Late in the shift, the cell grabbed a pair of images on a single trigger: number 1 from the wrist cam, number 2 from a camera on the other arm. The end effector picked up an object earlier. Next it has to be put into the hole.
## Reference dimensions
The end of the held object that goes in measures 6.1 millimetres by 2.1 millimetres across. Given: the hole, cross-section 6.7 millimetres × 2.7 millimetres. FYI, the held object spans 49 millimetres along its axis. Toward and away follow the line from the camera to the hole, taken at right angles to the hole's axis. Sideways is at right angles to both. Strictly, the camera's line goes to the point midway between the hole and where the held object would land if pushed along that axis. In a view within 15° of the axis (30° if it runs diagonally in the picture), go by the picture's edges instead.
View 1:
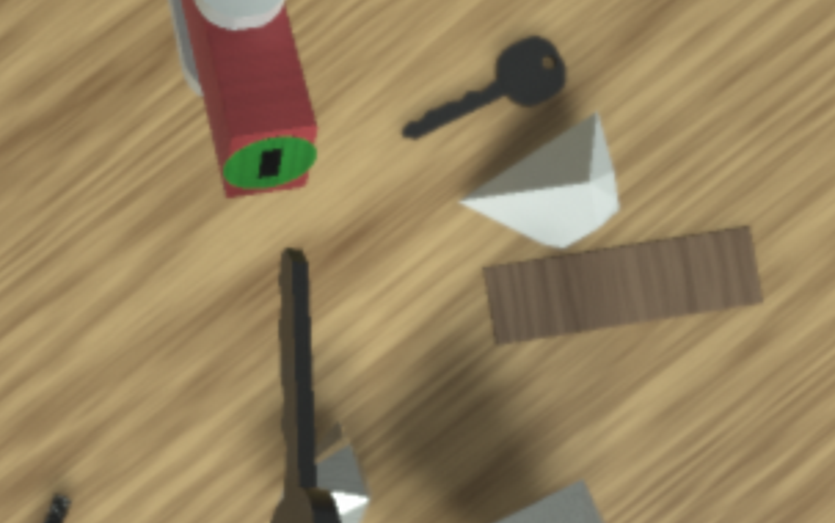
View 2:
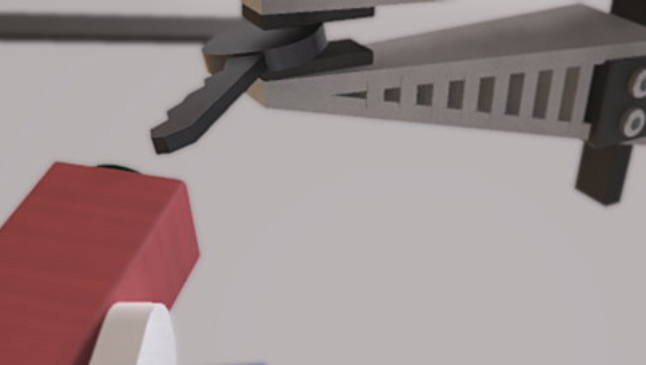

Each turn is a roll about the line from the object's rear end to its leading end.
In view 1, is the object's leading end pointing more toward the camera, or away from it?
Away
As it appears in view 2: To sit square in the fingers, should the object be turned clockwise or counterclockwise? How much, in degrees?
Clockwise, 13°
